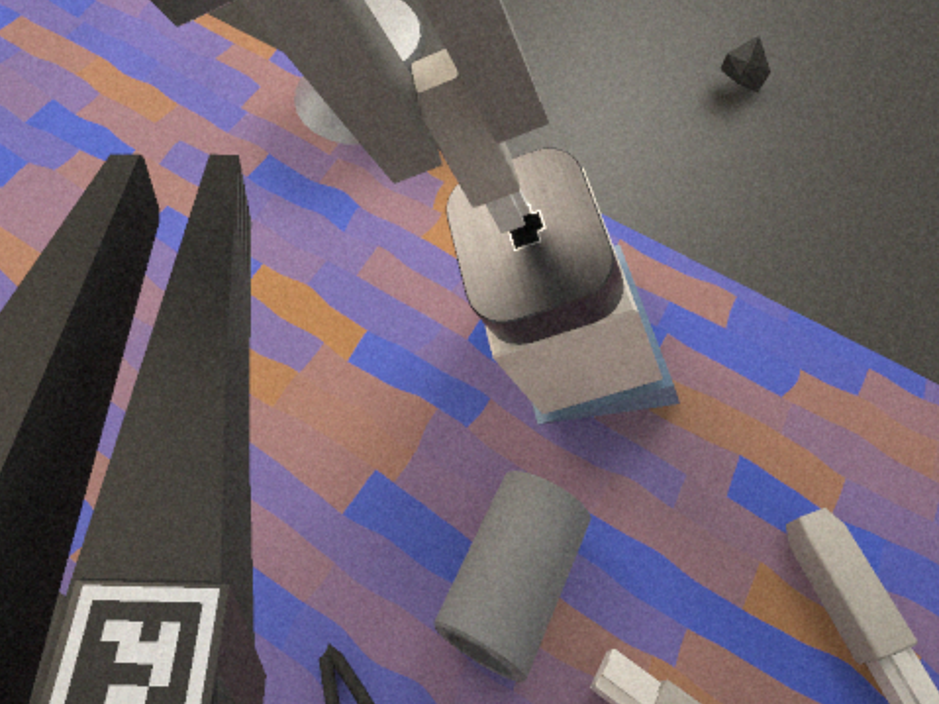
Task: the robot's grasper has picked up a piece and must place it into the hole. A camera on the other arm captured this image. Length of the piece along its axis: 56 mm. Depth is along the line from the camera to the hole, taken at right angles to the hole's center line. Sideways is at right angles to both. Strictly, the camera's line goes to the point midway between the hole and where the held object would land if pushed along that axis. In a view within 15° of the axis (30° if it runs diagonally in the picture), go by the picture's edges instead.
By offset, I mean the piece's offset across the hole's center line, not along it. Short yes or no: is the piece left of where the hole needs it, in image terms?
Yes
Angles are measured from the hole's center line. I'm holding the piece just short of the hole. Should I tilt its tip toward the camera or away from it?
Away from the camera.
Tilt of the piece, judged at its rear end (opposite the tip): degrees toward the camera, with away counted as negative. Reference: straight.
-7°
